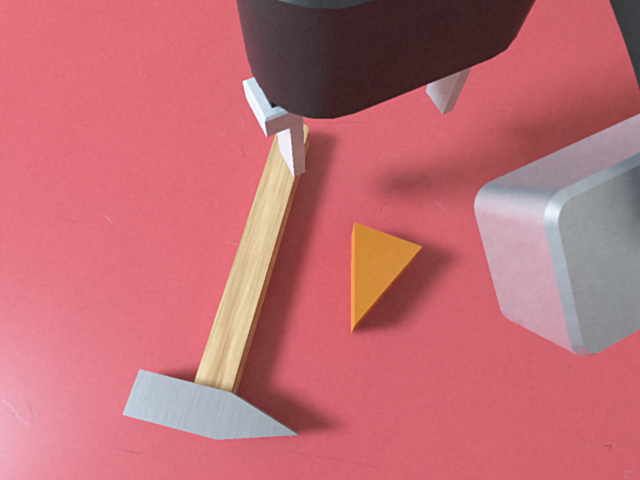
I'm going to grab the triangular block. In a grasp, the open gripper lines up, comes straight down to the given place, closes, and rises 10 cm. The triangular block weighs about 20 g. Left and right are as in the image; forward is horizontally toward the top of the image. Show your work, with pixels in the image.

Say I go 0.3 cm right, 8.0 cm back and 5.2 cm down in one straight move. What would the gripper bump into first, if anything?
Path of the gripper's tip: (367, 131) to (369, 301)
Height above the table: 4.3 cm to -0.9 cm
After 7.9 cm, a finger hits the table at (301, 320).
Answer: The table
